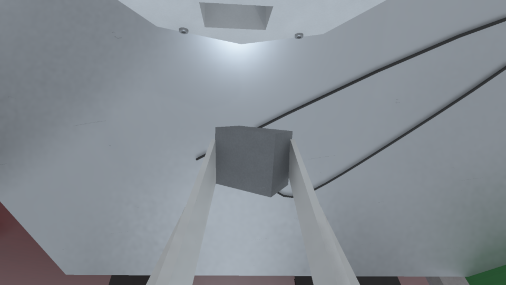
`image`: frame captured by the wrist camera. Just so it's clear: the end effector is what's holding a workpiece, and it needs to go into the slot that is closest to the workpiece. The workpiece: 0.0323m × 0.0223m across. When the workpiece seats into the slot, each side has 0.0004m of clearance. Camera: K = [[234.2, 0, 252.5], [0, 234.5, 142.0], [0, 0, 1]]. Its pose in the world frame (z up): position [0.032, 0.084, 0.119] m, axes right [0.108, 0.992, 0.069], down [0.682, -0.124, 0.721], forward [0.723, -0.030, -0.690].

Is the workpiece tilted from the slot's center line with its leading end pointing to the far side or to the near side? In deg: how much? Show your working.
If it were straight, the workpiece would be seen about 88° from end-on
It's seen about 95° from end-on
Its tail end leans 95 - 88 = 7° to the far side, so its leading end points to the near side
So: near side, 7°
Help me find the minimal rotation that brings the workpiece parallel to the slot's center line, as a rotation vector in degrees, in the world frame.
[-3, -7, 2]
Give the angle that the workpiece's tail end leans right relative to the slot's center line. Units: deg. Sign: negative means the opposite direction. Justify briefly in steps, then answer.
Leading end at [254, 129]
20 mm back along its center line: [252, 167]
If it were straight, that would be at [254, 168]
The difference has a component of 2.2 px left
At about 1.96 px/mm, that's 2.2 / 1.96 = 1.1 mm
Its tail end leans asin(1.1 / 20) = 3° that way, so its leading end points right
So: -3
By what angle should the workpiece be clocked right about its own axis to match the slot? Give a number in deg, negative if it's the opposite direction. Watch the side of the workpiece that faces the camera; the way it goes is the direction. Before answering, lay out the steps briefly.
Across its leading end, its midline runs from [228, 126] to [284, 132]
Matched to the slot, that would run from [222, 127] to [286, 130]
So it's rolled about 34° left
So: 34
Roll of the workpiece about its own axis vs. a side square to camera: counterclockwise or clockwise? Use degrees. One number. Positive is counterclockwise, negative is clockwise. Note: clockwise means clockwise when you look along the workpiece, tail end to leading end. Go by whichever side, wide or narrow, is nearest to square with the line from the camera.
28
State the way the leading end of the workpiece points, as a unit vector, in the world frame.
[-0.77, 0.19, -0.61]
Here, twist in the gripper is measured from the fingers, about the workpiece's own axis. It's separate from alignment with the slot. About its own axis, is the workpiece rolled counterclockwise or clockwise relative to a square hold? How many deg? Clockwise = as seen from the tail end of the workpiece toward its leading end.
counterclockwise, 29°
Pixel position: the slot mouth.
[236, 17]
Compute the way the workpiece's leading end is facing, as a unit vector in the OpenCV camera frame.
[0.06, -0.99, -0.14]
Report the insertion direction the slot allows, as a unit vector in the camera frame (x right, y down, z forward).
[0.00, -1.00, -0.01]
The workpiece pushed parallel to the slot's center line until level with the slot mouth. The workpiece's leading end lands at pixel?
[254, 18]
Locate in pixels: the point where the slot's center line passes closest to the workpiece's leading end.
[236, 129]
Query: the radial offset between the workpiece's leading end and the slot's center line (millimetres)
9.3 mm
